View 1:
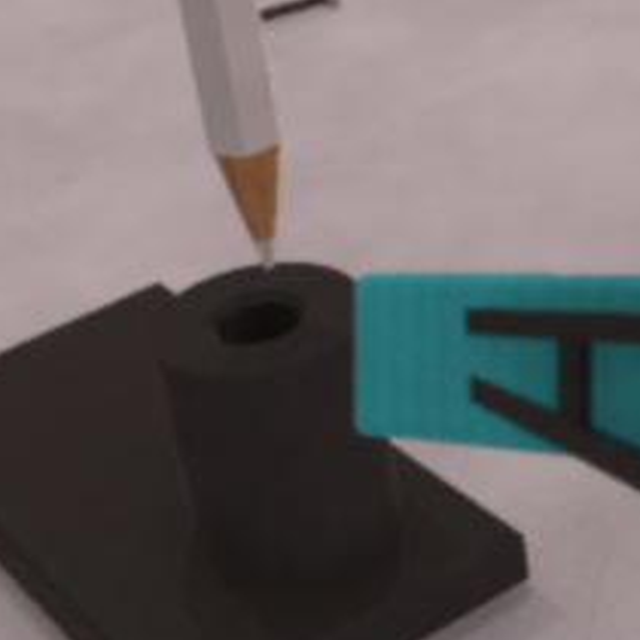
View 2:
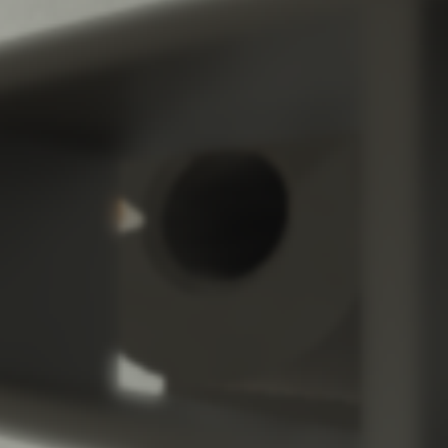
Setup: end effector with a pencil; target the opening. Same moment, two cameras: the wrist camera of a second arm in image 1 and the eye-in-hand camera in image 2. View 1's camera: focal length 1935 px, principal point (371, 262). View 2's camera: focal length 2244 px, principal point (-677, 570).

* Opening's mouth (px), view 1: (256, 316)
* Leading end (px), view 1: (269, 267)
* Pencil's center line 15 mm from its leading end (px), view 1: (247, 150)
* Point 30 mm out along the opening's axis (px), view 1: (207, 79)
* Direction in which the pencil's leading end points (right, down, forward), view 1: [0.14, 0.87, 0.47]
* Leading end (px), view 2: (136, 220)
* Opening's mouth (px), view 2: (216, 213)
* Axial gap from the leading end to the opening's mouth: 4.4 mm
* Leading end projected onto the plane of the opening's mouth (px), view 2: (168, 226)
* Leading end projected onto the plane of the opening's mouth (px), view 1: (276, 300)
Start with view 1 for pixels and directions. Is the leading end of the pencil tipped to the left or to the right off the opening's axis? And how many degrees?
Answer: 0.4 degrees left
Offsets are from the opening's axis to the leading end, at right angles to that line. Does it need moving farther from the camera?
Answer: No.
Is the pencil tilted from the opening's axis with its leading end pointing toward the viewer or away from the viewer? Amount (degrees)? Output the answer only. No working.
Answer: 0.4 degrees toward
